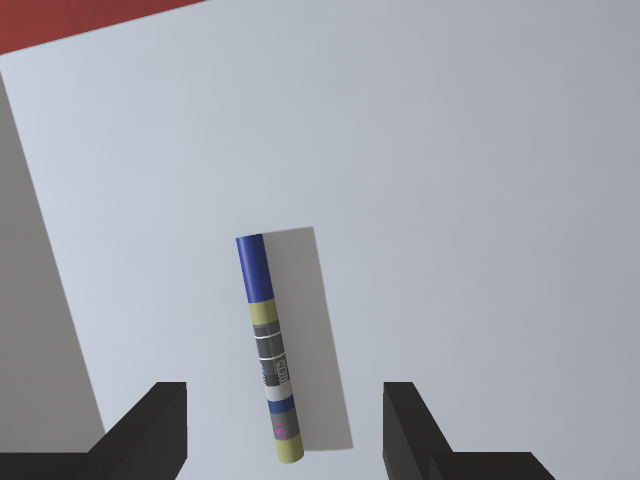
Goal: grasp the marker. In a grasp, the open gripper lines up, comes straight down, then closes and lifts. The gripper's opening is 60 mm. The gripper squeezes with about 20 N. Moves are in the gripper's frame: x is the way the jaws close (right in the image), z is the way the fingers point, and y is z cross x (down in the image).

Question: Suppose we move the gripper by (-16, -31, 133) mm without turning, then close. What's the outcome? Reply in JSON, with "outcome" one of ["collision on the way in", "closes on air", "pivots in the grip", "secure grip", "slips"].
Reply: {"outcome": "secure grip"}
